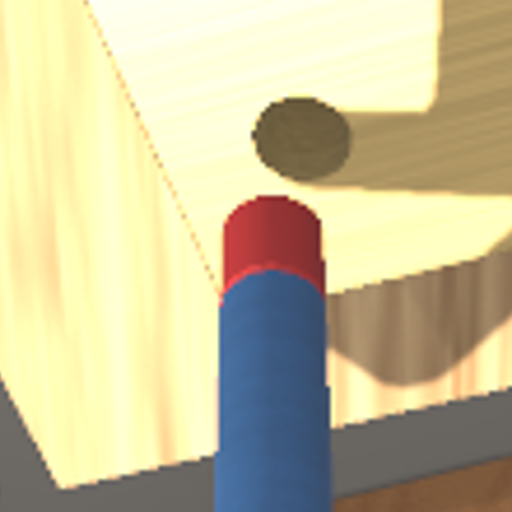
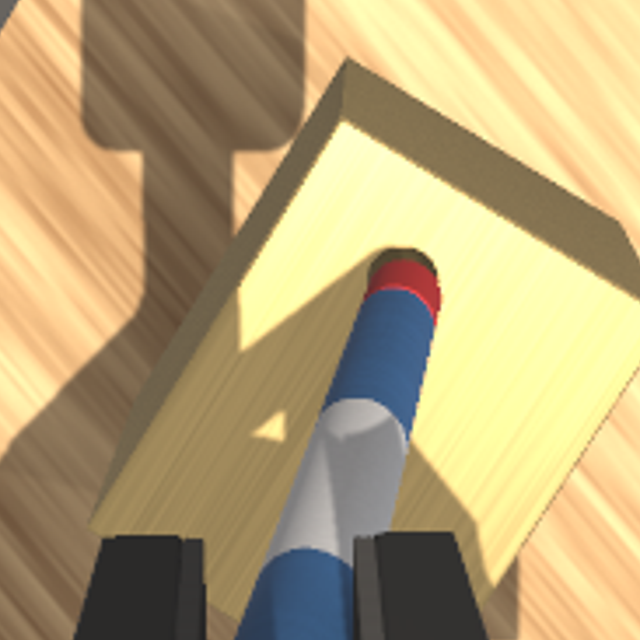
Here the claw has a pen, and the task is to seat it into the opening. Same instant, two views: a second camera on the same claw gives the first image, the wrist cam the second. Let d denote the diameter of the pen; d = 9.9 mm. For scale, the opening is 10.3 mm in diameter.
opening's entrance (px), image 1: [301, 138]
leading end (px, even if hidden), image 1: [272, 228]
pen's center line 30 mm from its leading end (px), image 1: [273, 447]
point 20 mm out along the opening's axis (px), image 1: [284, 249]
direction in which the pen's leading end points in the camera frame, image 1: [0.00, -0.56, 0.83]
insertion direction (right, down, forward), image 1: [0.09, -0.50, 0.86]
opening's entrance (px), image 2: [403, 281]
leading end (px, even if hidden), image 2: [405, 293]
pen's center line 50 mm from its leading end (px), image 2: [355, 456]
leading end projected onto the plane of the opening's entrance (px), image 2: [403, 262]
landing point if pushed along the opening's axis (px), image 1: [285, 156]

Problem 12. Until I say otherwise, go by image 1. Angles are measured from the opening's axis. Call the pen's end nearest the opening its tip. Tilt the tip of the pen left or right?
Right

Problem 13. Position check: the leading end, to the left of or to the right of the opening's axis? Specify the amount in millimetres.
left, 1.4 mm

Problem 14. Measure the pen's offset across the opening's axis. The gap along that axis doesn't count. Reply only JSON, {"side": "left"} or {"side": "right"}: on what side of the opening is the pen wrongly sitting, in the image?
{"side": "left"}

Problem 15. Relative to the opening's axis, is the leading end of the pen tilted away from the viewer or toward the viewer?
toward

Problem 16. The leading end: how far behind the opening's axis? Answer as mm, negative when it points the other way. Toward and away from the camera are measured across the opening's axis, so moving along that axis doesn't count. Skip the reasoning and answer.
2.4
